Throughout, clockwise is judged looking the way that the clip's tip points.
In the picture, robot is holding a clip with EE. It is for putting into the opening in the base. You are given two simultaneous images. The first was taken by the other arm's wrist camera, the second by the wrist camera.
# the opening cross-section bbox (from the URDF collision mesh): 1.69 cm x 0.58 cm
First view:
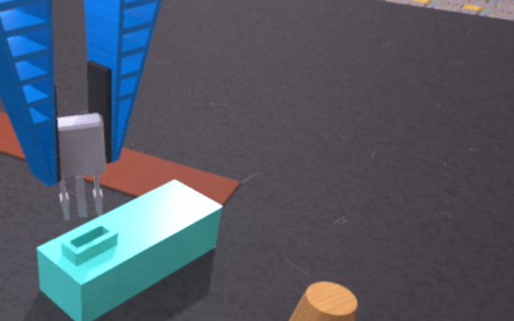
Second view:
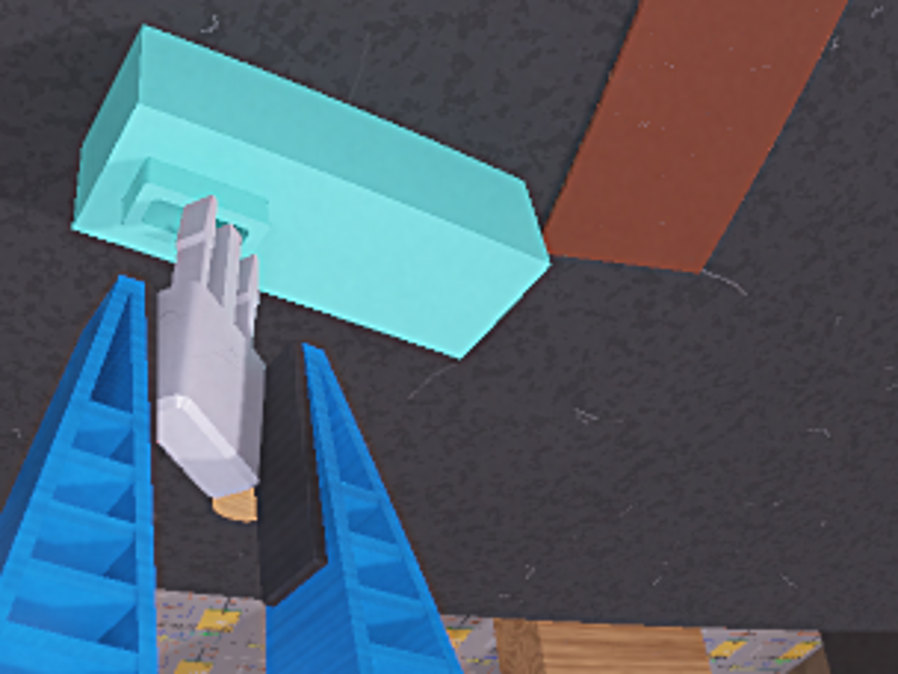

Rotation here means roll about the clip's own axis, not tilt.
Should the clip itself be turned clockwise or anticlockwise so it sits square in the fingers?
anticlockwise
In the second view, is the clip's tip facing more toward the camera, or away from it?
away
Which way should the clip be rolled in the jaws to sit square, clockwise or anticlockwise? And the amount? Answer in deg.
anticlockwise, 30.5°
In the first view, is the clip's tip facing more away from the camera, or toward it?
away
